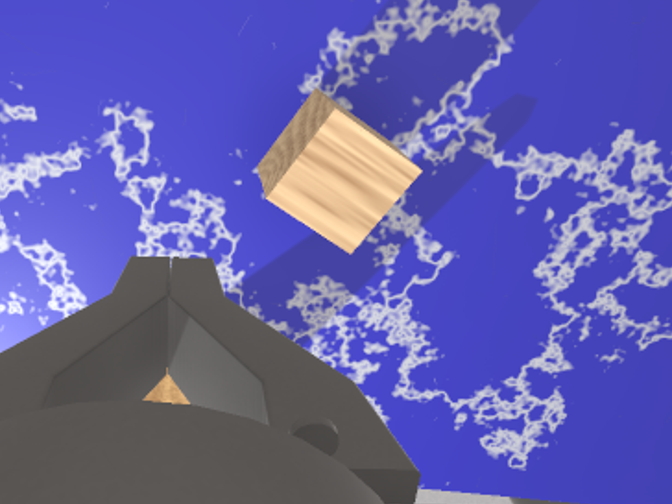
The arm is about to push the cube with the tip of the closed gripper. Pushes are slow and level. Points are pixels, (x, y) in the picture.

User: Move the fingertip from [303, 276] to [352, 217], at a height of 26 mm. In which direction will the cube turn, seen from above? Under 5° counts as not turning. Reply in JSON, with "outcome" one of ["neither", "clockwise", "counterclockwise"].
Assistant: {"outcome": "counterclockwise"}
